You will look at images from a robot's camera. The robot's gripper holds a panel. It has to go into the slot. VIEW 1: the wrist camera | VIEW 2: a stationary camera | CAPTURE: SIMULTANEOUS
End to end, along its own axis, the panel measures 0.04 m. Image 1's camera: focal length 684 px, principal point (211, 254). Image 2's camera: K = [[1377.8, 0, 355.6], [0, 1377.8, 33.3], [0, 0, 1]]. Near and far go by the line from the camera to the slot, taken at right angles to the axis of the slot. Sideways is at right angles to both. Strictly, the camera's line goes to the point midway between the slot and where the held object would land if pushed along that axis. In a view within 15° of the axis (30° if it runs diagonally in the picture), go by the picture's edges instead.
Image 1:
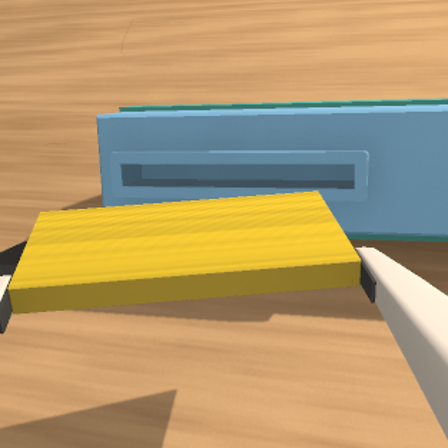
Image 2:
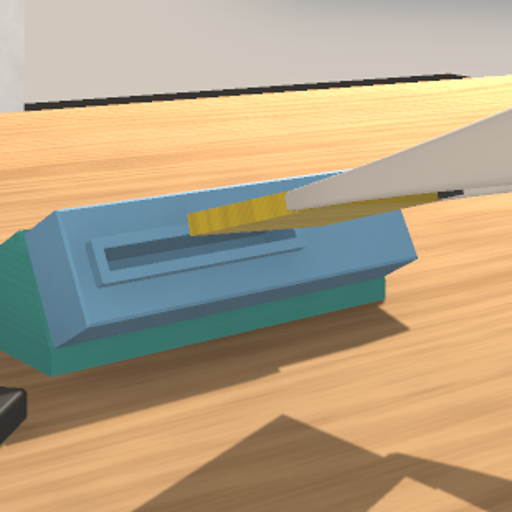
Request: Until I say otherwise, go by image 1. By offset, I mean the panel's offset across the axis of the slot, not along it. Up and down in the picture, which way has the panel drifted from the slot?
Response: Down
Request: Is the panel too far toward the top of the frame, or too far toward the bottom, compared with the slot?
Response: Too far toward the bottom
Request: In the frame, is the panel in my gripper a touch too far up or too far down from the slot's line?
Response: down
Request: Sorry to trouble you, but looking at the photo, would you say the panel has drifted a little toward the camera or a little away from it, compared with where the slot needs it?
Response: away
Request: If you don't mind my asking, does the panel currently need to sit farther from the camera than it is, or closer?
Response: closer
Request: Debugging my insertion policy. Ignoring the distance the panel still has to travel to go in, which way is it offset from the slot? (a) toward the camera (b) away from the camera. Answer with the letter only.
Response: b
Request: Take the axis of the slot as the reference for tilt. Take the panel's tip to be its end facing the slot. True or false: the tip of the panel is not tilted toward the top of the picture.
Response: False
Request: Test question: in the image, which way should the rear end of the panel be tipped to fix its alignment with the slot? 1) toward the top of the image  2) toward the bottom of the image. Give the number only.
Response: 1
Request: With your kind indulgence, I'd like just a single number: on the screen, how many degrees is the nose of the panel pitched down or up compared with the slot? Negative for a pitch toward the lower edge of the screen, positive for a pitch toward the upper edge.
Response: +19.2°
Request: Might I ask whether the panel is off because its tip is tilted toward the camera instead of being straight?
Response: No
